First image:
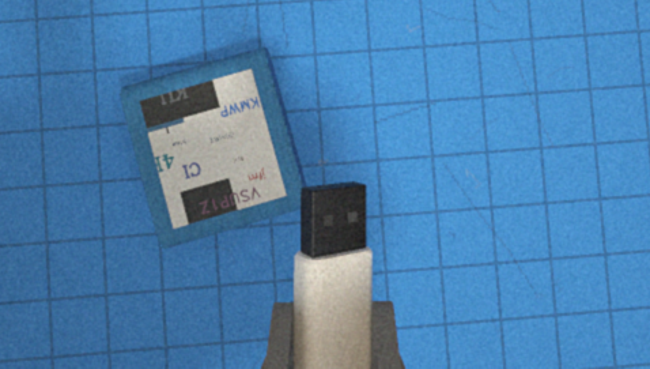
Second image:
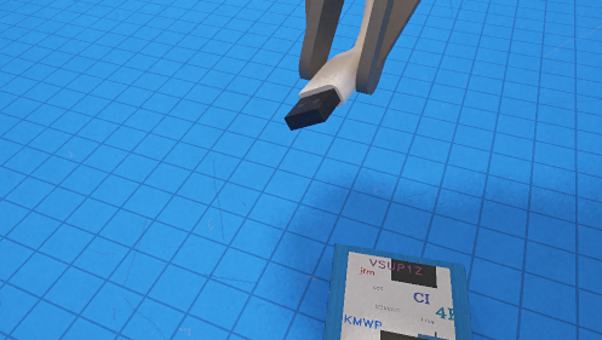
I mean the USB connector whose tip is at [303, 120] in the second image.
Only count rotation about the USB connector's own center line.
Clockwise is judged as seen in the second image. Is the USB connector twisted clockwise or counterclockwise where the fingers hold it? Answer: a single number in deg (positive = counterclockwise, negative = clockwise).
32.0
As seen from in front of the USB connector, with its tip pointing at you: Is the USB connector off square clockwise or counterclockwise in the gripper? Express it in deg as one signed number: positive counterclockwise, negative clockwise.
32.0
